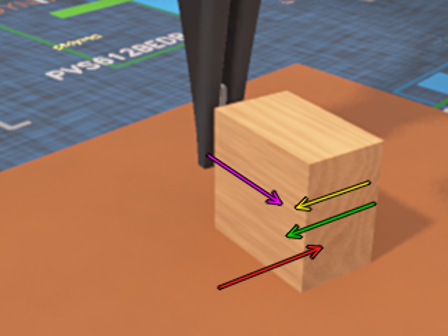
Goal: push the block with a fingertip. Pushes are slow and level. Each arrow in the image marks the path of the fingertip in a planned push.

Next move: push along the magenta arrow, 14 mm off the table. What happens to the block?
It slides along with almost no turn.
